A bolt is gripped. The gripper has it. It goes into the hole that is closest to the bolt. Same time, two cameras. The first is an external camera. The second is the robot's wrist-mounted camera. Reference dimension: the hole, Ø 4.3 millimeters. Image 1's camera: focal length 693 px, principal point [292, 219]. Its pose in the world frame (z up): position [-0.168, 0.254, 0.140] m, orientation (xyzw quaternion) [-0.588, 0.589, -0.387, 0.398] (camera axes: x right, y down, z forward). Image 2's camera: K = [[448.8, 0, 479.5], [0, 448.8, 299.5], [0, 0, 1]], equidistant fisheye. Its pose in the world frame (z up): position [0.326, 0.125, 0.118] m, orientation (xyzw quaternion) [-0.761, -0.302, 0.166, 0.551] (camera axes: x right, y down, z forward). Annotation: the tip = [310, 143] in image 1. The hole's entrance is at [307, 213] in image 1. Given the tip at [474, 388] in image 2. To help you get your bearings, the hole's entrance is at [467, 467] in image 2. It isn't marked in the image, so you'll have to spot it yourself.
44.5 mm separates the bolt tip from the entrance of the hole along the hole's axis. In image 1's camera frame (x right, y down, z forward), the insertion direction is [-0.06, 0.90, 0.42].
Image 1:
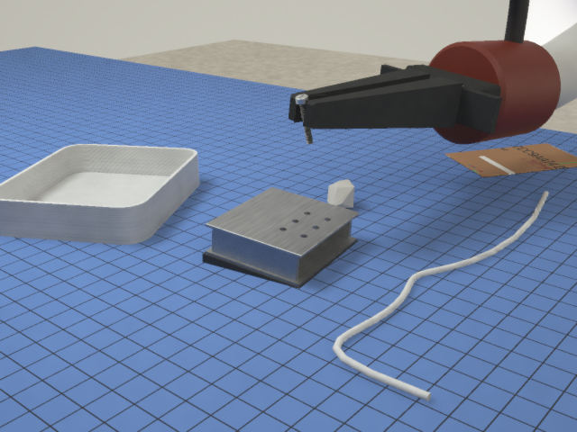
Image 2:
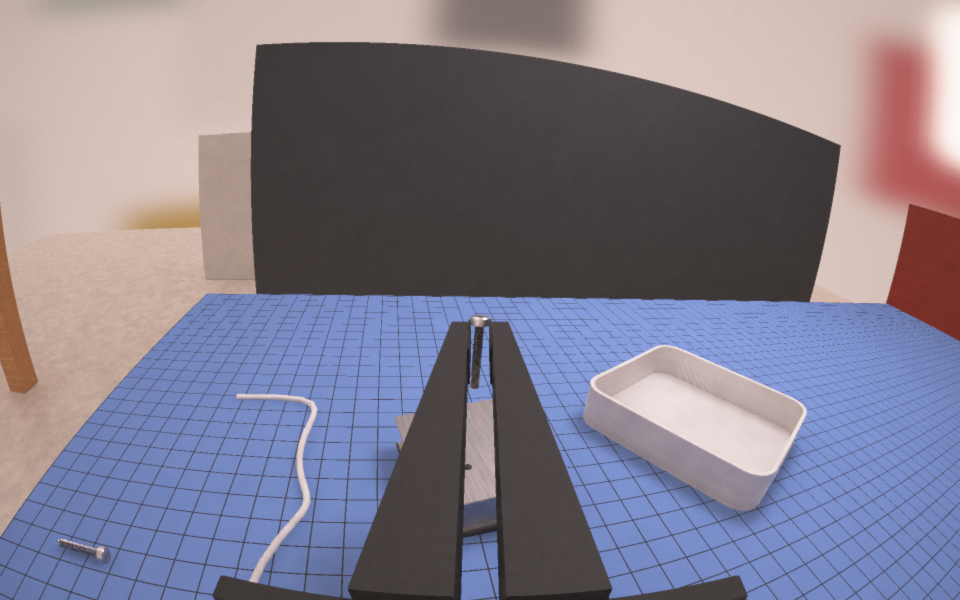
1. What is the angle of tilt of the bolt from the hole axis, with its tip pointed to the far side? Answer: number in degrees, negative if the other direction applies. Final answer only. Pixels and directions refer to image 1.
6

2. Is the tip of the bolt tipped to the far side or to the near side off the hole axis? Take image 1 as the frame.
far side

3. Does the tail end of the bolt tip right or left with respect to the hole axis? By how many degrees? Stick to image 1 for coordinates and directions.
14° left

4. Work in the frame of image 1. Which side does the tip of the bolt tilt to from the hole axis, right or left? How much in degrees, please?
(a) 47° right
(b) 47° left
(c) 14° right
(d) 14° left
c

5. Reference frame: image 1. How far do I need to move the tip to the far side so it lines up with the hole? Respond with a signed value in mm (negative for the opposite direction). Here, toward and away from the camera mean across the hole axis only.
-3.2

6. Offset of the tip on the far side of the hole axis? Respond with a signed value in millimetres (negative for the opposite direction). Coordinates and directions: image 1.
3.2
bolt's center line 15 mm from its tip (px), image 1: [305, 119]
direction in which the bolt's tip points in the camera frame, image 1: [0.18, 0.85, 0.49]
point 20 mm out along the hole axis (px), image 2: [466, 433]
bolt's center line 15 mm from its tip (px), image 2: [477, 352]
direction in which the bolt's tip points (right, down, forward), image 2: [-0.08, 0.99, 0.13]
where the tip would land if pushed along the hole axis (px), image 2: [474, 468]
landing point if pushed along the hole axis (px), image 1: [305, 211]
